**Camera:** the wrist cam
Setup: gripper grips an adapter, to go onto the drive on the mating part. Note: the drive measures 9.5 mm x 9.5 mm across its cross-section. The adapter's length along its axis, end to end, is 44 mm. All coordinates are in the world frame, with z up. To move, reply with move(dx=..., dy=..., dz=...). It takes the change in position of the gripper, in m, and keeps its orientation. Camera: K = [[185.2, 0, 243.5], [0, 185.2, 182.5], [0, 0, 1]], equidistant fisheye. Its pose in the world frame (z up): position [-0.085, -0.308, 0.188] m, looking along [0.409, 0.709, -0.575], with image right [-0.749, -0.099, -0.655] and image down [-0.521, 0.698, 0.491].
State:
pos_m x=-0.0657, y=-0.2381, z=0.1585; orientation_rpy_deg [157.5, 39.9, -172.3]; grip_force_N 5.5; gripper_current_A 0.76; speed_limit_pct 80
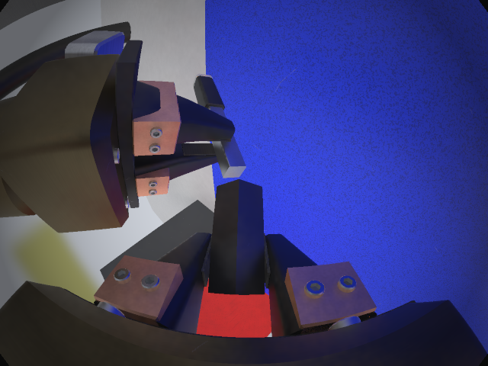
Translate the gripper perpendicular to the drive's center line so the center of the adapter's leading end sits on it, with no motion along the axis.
move(dx=-0.0004, dy=0.0009, dz=-0.0012)

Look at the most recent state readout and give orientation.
[157.5, 39.9, -172.3]
